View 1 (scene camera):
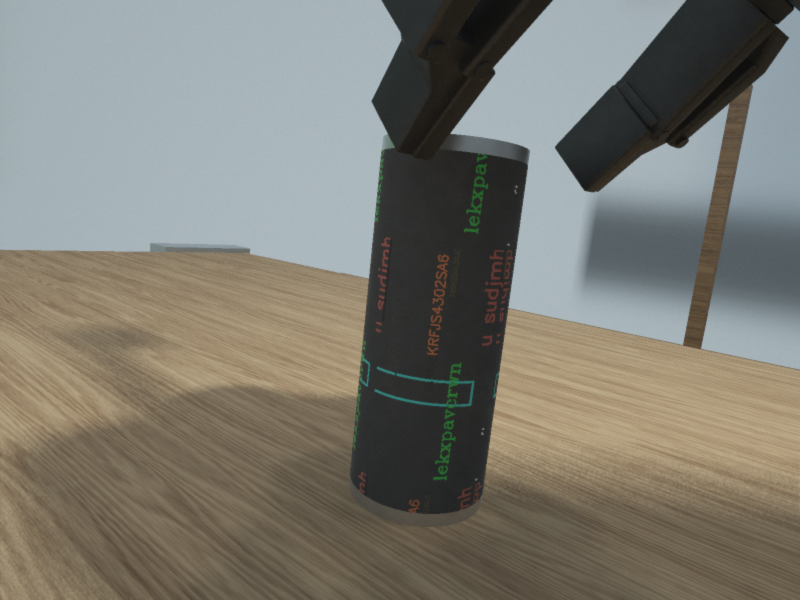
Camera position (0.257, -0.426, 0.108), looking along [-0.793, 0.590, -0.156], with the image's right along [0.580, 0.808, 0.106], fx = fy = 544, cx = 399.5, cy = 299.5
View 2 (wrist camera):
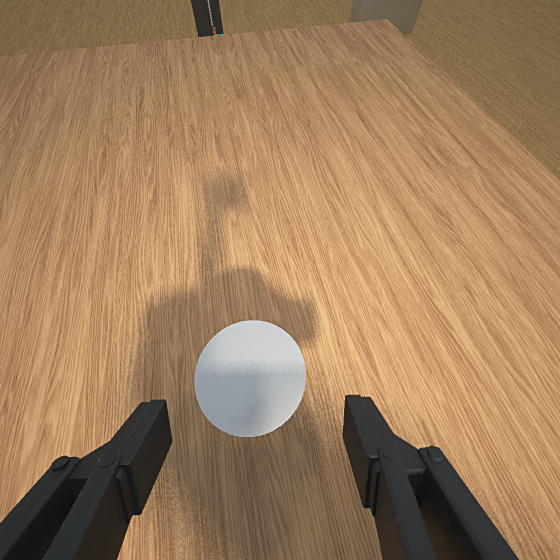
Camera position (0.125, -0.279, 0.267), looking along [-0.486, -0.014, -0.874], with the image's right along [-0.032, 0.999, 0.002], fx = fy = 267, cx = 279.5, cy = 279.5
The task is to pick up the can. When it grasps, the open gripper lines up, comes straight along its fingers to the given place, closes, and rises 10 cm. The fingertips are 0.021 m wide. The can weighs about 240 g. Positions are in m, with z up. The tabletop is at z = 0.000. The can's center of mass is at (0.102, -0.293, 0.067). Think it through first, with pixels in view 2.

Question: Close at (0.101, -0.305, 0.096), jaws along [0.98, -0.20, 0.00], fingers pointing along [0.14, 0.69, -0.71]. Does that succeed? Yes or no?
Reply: Open fingertips: (215, 455) and (255, 321)
Their height above the table: 0.096 m
Way in: clear.
The fingers overlap it by 0.031 m from their tips.
Width at the pads: 0.051 m
Once gripped, the pads press on it about 10° from head-on.
Weight: about 240 g
Center of mass: (259, 390)
The pads can hold that.
Answer: Yes
